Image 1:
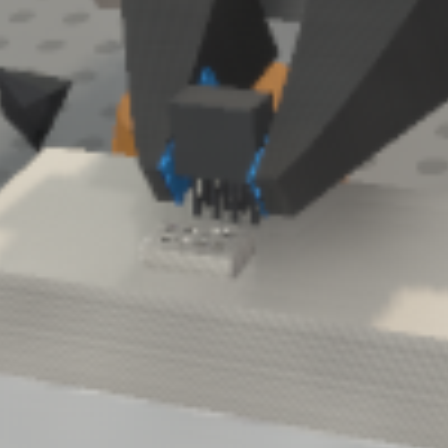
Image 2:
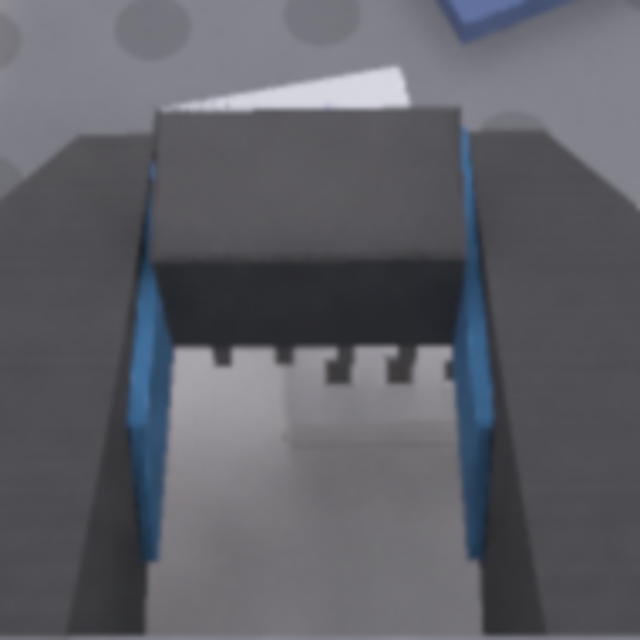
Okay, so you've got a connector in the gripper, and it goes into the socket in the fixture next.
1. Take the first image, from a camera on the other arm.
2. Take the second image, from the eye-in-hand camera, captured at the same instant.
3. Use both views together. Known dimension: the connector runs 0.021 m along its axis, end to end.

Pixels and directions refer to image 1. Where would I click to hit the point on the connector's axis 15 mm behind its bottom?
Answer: (223, 132)

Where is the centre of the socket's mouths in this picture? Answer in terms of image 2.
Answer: (427, 343)

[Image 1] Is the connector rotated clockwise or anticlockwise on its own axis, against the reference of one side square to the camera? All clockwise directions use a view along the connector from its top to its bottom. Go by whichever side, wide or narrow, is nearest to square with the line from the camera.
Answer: clockwise

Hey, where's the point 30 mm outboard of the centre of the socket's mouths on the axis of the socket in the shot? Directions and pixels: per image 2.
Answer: (450, 72)

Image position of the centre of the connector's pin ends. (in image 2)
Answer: (315, 328)

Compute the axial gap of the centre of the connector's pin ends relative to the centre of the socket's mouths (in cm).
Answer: 0.44 cm

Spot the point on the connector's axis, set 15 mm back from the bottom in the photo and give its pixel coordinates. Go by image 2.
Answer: (310, 230)

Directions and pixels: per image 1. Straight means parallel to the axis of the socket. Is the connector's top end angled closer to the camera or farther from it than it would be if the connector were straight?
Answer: It's angled farther from the camera.

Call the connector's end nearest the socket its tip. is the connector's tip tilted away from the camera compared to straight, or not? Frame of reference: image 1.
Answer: no

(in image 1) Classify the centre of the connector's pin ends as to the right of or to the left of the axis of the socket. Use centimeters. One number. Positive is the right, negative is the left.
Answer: 0.63

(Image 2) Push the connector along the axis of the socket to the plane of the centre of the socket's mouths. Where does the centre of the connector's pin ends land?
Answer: (316, 360)

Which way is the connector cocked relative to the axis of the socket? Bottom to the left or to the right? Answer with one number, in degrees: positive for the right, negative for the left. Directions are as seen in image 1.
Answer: -3.2

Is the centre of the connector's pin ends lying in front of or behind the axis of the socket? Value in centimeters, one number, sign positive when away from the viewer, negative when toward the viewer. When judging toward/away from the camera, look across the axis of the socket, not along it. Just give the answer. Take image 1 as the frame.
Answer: -0.24

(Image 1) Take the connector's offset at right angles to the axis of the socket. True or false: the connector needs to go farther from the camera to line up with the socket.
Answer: True

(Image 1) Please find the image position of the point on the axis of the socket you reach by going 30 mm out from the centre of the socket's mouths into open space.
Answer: (169, 78)

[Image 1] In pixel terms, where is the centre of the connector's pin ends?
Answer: (231, 215)

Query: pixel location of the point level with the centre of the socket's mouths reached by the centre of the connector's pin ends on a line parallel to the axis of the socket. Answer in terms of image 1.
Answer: (234, 238)

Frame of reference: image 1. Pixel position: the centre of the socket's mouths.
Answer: (196, 236)

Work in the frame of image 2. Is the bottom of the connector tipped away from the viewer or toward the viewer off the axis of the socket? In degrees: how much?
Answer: away, 5.9°

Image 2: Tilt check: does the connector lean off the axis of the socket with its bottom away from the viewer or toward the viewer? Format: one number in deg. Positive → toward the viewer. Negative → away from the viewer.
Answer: -5.9
